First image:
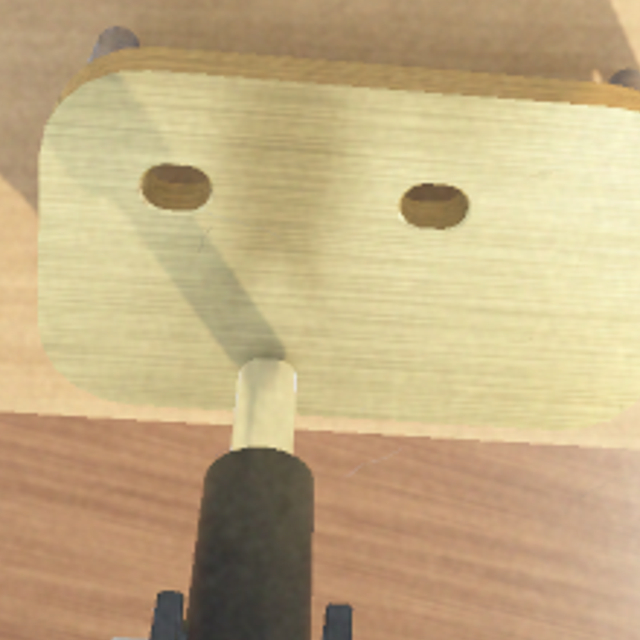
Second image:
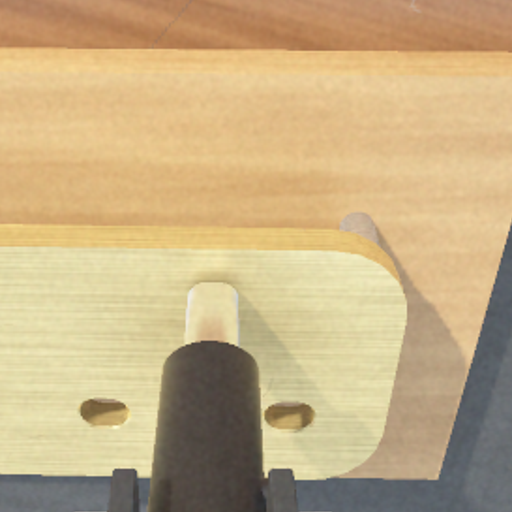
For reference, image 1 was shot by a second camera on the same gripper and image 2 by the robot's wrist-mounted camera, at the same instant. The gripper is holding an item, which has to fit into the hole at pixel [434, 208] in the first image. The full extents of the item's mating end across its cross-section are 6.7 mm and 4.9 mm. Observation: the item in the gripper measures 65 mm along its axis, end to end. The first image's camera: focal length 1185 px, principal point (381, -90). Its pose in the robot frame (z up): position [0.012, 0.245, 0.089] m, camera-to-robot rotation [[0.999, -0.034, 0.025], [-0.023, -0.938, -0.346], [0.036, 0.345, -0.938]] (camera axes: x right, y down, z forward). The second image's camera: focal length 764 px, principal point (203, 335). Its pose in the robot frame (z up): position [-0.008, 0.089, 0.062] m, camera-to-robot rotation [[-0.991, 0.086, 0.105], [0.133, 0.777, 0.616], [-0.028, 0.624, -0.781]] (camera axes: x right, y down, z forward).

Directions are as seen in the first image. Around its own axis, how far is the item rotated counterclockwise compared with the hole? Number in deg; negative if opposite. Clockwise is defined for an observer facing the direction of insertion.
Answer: 0.0

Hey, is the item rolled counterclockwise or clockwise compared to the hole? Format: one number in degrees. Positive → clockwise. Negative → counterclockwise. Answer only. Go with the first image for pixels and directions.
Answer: 0.0

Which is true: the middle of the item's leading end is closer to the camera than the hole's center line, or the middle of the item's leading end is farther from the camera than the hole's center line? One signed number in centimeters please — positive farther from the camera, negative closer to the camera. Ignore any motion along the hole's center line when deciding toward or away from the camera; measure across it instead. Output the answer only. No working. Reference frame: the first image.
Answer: +2.12

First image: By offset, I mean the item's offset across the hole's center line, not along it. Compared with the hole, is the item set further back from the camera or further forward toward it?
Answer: Further back

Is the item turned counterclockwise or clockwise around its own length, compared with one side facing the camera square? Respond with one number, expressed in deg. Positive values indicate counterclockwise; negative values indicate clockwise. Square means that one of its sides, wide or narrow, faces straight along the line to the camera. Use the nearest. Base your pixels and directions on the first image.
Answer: -0.8

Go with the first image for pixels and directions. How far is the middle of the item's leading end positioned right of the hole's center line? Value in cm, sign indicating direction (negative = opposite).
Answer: -1.91

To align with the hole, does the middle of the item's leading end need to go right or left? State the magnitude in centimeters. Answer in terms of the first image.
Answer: Right, 1.91 cm

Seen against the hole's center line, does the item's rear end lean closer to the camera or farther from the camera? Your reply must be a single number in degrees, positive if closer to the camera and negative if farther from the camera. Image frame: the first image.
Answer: -0.5

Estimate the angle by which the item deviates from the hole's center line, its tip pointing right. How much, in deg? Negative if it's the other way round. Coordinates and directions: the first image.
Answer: +0.1
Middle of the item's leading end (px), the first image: (267, 375)
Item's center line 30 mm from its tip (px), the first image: (249, 611)
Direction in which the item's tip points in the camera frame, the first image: [-0.03, -0.35, 0.94]
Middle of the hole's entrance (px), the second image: (104, 414)
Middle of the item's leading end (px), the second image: (213, 296)
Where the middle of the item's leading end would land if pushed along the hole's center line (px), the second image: (213, 291)
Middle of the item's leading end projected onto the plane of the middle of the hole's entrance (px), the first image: (268, 368)

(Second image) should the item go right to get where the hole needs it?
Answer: no

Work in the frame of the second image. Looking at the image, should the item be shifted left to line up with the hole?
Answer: Yes
